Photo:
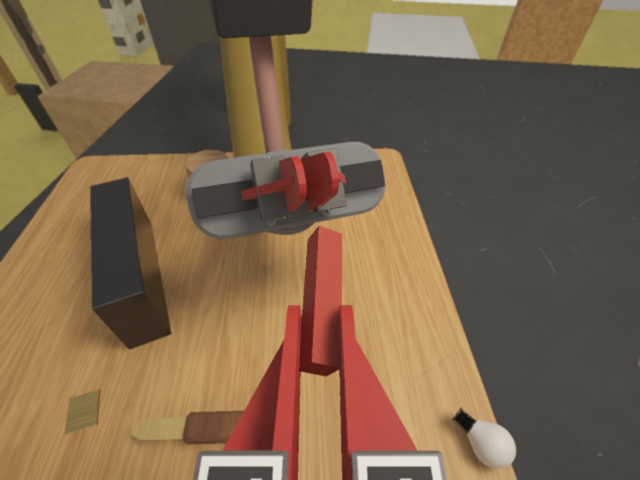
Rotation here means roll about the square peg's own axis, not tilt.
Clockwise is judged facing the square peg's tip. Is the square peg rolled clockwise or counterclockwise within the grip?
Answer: counterclockwise
